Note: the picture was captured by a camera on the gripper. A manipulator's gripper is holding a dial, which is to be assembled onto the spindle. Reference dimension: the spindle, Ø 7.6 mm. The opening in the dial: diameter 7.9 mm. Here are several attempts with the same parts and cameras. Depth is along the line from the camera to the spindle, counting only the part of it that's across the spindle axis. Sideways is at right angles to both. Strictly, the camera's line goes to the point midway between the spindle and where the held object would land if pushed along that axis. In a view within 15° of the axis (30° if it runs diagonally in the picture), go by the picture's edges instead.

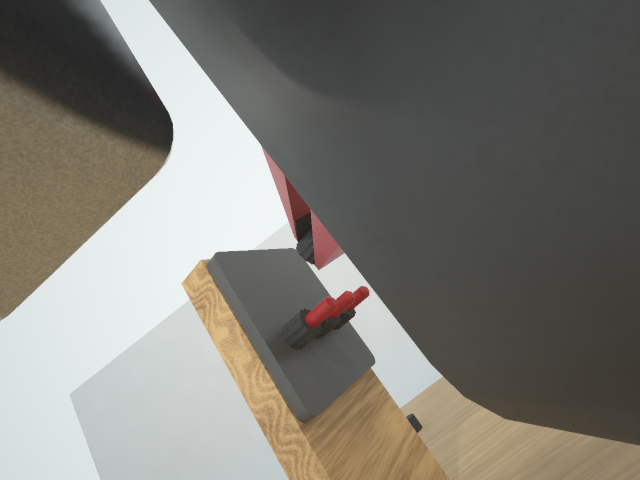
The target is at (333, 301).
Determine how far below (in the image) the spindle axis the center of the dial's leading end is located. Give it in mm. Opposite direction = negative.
-26.0
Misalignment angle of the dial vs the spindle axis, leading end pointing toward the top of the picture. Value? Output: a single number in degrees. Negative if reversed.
-3
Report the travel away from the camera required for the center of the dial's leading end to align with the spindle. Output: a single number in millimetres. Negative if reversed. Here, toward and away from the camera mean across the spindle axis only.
-9.3

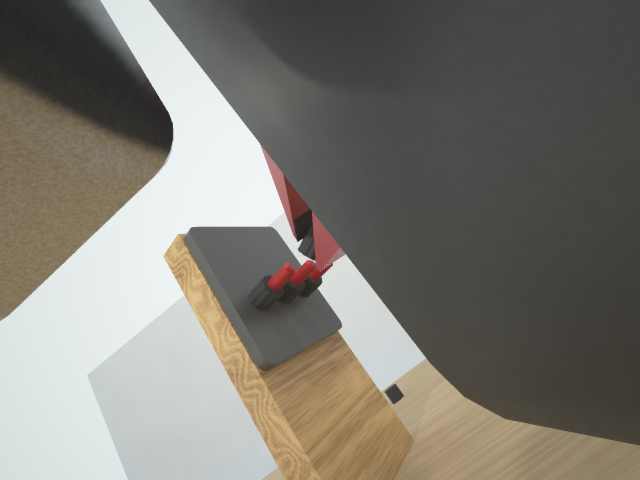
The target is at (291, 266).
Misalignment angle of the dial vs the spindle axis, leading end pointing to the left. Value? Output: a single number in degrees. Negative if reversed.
-16
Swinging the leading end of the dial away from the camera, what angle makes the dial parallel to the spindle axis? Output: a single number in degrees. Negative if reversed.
19
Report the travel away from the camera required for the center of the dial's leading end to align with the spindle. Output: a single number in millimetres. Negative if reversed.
7.2
